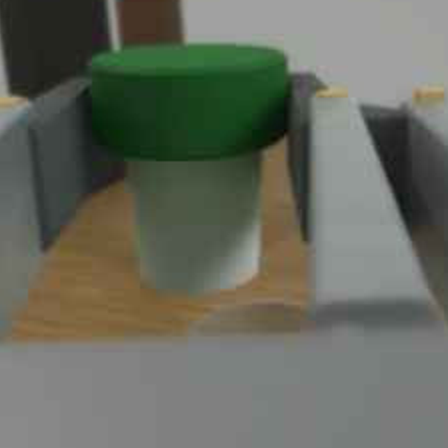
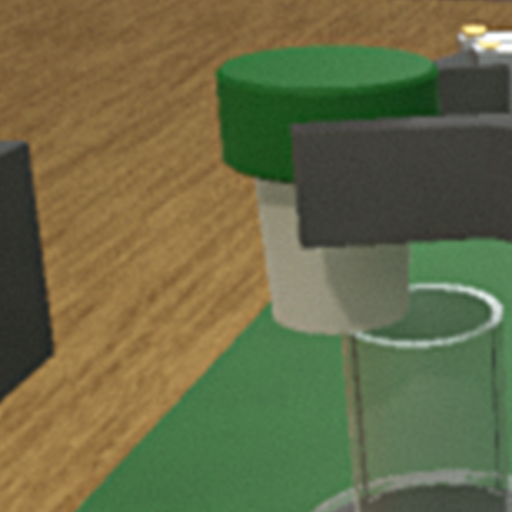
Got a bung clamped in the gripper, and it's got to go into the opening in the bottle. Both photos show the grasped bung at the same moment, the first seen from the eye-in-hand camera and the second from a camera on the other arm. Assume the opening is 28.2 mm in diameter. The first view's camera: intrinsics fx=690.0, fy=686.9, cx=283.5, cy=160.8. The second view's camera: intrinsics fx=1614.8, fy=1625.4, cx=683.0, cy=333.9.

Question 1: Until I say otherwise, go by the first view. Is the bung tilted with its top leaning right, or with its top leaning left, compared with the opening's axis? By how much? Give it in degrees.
Right, 2°

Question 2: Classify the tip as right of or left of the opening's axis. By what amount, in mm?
Left, 12 mm

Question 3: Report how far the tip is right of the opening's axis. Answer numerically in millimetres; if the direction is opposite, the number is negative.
-12

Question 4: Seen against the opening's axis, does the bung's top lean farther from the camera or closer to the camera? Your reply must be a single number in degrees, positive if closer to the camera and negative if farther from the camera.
2

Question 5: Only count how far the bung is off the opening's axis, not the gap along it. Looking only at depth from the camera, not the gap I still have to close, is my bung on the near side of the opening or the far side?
It's on the far side.

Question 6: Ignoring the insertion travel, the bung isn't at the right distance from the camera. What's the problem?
It's too far from the camera.
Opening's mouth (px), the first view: (263, 335)
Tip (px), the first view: (200, 267)
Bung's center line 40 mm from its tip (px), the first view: (190, 83)
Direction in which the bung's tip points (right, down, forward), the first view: [0.01, 0.96, 0.28]
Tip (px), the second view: (341, 310)
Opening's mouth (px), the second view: (422, 313)
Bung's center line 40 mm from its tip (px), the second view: (329, 98)
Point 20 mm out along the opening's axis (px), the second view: (416, 218)
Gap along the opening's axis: 8 mm
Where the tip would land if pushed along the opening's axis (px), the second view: (344, 348)
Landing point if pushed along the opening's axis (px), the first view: (203, 300)

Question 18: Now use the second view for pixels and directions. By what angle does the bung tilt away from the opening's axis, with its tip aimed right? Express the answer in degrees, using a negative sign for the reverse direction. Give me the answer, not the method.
-1

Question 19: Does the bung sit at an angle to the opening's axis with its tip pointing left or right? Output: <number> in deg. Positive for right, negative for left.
-1

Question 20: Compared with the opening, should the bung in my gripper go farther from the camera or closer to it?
It should go farther from the camera.

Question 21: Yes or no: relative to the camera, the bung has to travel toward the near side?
No
